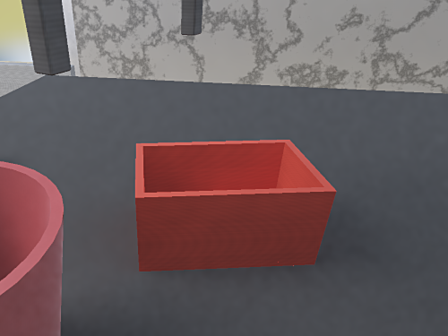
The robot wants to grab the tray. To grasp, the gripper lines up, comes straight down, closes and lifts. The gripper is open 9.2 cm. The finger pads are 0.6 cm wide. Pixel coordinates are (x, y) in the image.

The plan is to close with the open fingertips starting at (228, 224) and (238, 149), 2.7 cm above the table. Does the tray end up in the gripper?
No.
